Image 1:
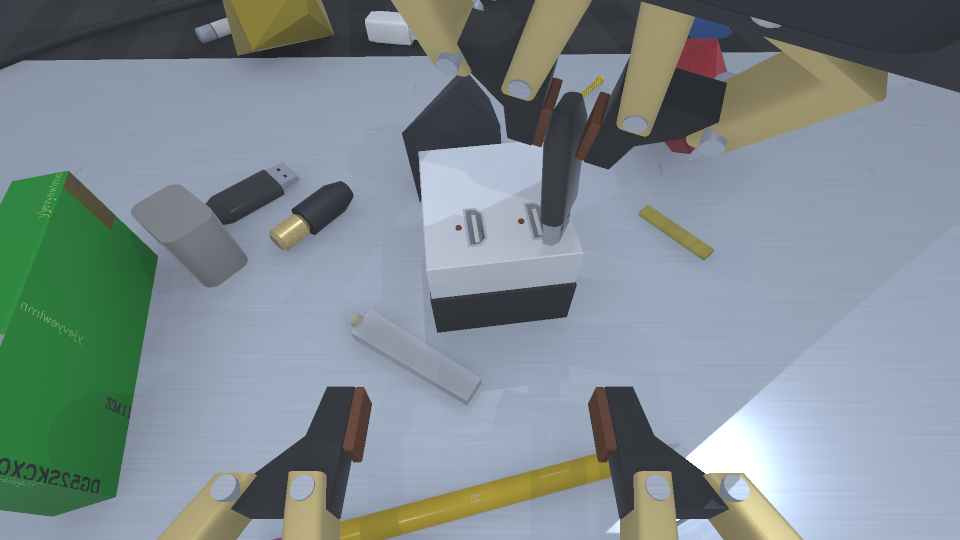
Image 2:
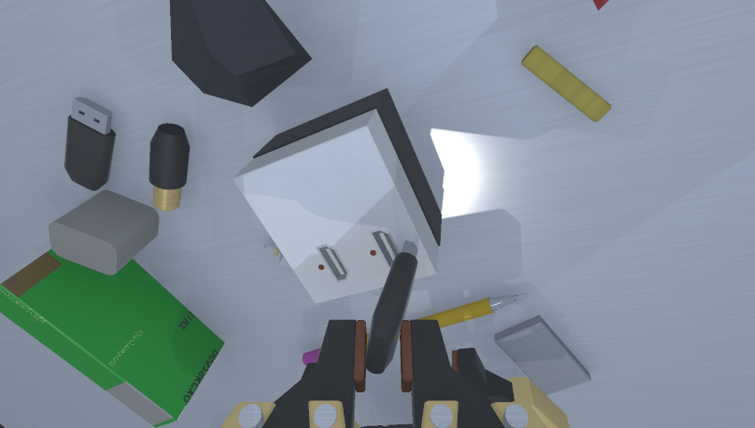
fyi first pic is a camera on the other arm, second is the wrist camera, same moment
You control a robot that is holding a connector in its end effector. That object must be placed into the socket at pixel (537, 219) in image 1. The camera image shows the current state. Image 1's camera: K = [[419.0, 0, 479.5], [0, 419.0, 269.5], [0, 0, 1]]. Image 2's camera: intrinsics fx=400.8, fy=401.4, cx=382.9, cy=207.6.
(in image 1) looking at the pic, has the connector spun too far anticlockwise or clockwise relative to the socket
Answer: clockwise
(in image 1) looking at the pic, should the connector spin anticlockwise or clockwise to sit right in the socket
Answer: anticlockwise
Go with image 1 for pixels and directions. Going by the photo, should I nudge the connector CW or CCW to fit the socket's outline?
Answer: Nudge it 32° CCW.
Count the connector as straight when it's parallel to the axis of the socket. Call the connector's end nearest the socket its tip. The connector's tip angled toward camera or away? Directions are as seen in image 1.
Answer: toward
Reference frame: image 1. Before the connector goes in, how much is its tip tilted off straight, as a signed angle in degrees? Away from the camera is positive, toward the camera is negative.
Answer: -4°
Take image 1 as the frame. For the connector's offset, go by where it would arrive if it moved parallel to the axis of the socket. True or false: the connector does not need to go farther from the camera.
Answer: False
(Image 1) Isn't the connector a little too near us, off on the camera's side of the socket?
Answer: Yes
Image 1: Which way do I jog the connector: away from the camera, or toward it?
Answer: away
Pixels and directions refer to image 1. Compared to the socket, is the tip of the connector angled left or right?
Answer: Right.
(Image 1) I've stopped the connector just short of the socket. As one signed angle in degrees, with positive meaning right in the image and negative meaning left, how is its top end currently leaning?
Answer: -5°
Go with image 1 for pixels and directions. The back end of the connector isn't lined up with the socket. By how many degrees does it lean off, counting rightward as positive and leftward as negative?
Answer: -5°
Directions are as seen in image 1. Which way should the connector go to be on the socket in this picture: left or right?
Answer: left
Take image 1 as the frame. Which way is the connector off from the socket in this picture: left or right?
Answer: right
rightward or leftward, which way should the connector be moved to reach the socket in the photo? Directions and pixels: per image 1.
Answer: leftward
